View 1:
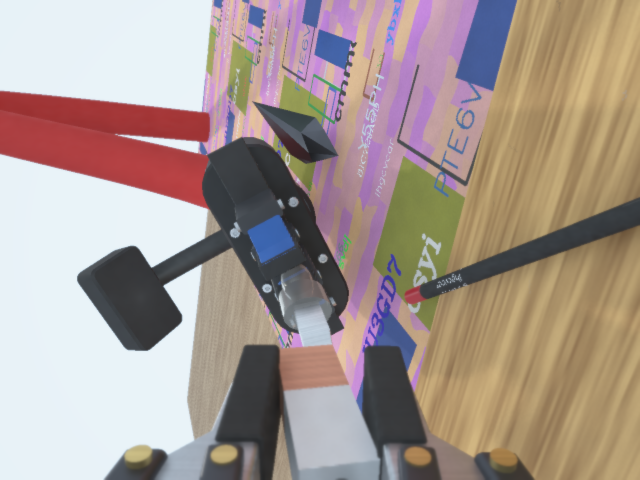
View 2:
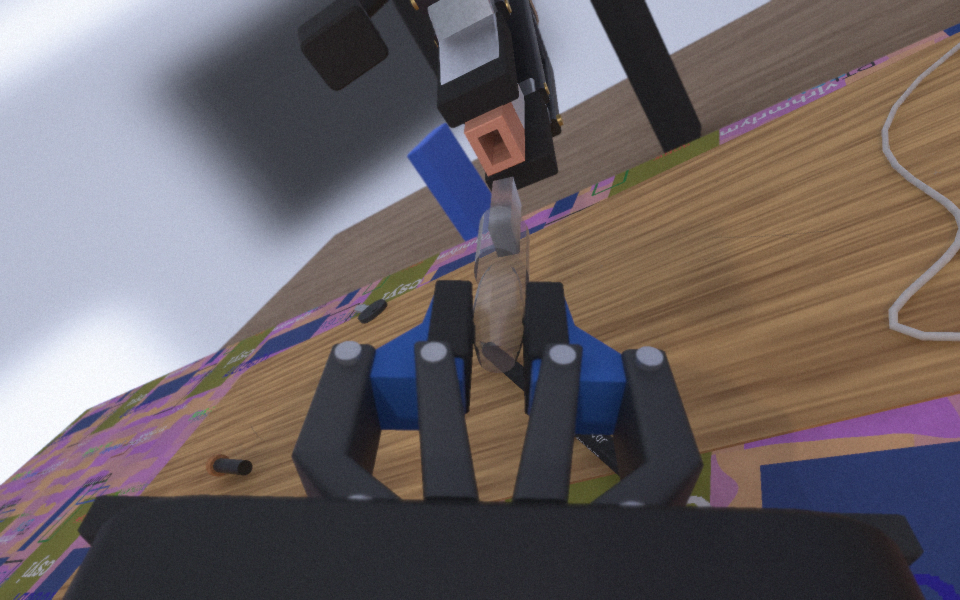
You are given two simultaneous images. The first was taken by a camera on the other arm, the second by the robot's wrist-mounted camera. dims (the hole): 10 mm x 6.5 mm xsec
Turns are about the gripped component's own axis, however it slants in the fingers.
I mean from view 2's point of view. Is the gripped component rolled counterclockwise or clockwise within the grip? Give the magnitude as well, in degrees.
Counterclockwise, 16°
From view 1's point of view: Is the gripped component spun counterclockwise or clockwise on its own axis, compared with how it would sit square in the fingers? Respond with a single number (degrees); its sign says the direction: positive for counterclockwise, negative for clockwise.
-16
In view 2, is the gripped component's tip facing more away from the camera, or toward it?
Away
